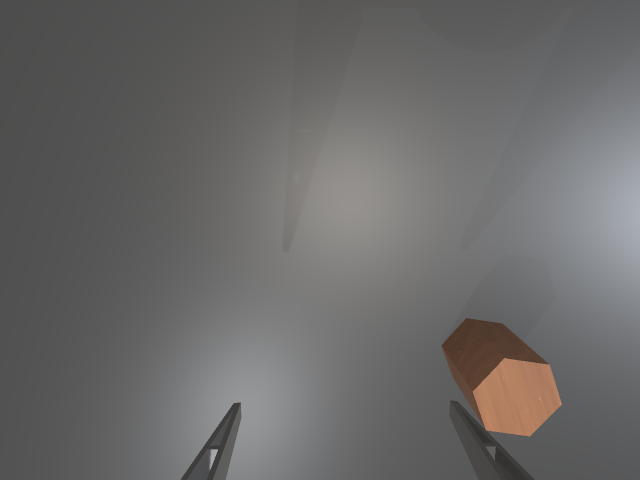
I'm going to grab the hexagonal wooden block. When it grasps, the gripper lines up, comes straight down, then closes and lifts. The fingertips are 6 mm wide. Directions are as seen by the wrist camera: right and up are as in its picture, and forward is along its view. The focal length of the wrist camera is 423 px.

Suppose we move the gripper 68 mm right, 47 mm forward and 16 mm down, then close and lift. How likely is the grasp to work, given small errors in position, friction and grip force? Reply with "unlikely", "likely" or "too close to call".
too close to call

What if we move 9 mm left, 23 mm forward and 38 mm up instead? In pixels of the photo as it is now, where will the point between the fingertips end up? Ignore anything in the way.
(320, 294)

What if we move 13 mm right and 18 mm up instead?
(382, 358)
